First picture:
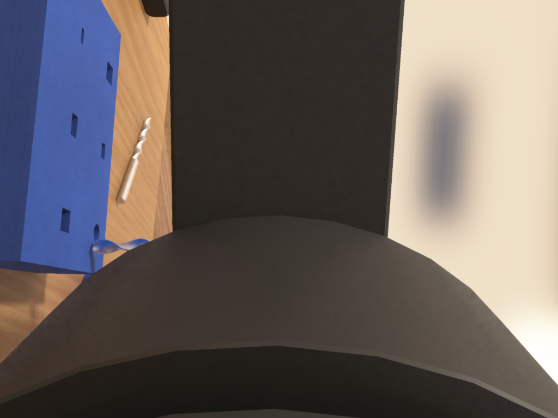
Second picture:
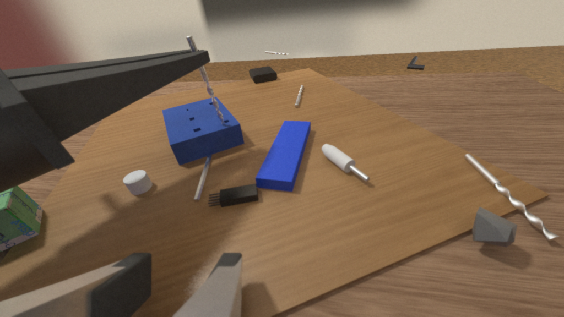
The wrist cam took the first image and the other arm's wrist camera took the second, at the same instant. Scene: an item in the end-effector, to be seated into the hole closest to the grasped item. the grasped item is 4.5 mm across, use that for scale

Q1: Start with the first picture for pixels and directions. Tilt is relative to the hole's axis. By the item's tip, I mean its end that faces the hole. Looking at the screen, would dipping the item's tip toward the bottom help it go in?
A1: No
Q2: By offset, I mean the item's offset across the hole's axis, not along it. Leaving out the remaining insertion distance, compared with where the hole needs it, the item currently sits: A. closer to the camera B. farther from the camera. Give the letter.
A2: A
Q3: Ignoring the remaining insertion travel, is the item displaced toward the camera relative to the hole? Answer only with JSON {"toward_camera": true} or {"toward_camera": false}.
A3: {"toward_camera": true}
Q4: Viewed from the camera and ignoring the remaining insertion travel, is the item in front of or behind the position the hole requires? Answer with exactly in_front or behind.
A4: in_front
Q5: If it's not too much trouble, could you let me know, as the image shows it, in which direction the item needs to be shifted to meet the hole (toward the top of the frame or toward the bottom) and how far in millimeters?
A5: Toward the top of the frame, 4 mm
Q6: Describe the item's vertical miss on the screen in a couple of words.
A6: Too far down
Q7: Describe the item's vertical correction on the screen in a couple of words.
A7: Move it up
